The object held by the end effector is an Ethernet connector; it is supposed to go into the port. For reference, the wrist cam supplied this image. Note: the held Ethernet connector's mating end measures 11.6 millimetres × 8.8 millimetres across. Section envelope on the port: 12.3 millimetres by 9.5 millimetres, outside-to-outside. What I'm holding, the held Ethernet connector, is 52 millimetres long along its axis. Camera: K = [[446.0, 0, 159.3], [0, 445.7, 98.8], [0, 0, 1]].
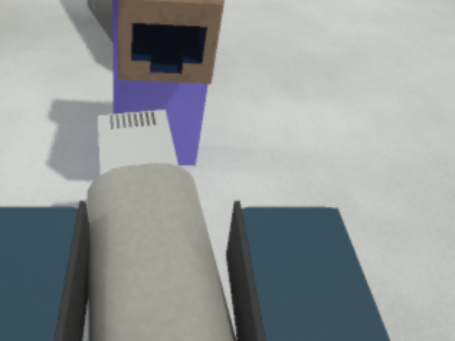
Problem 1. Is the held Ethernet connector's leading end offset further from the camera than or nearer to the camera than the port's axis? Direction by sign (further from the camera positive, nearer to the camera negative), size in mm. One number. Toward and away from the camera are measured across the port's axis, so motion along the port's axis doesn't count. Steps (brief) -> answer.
Tip at x=132, y=126, port at x=168, y=44
Gap along the axis ≈ 5.2 mm
Pushed straight in, it lands at x=133, y=107
Its miss has a component of 64.2 px further from the camera
Scale that way ≈ 4.67 px/mm
Offset = 64.2 / 4.67 = 13.7 mm
=> 13.7
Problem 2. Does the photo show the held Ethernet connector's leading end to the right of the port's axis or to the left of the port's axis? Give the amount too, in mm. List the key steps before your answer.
Tip at x=132, y=126, port at x=168, y=44
Gap along the axis ≈ 5.2 mm
Pushed straight in, it lands at x=133, y=107
Its miss has a component of 32.5 px to the left
Scale that way ≈ 5.69 px/mm
Offset = 32.5 / 5.69 = 5.7 mm
=> left, 5.7 mm
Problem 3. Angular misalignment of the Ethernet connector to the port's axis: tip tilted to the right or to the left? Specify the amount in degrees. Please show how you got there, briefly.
Tip at x=132, y=126
30 mm back along its center line: x=154, y=286
If it were straight, that would be at x=120, y=286
The difference has a component of 34.1 px to the right
At about 8.13 px/mm, that's 34.1 / 8.13 = 4.2 mm
Its rear end leans asin(4.2 / 30) = 8° that way, so its tip points to the left
=> left, 8°
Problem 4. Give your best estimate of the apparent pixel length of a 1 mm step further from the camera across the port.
5.2
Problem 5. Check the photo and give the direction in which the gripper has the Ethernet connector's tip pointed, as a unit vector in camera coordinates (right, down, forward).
[-0.14, -0.61, 0.78]
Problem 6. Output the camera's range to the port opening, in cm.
7.5 cm
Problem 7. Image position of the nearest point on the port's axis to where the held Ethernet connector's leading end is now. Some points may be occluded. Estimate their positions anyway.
x=168, y=61
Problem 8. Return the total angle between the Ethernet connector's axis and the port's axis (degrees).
8°
